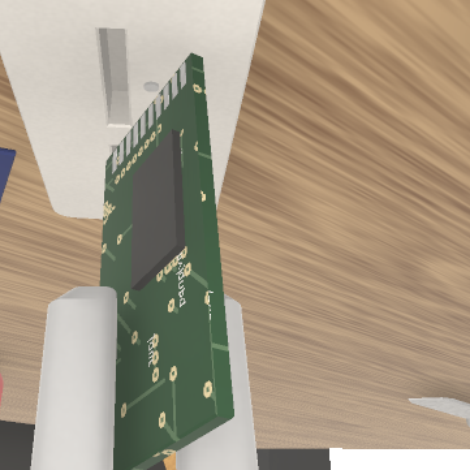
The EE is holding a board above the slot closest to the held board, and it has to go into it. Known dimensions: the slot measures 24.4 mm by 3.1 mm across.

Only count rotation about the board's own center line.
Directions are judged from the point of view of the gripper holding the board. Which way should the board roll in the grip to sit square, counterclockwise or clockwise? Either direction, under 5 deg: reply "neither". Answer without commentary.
Counterclockwise

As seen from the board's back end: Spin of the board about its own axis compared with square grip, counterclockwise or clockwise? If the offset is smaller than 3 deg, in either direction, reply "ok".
Clockwise

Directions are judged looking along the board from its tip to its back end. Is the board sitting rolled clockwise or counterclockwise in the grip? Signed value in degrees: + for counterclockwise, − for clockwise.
+28

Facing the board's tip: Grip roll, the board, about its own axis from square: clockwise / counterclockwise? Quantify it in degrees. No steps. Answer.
Counterclockwise, 28 deg
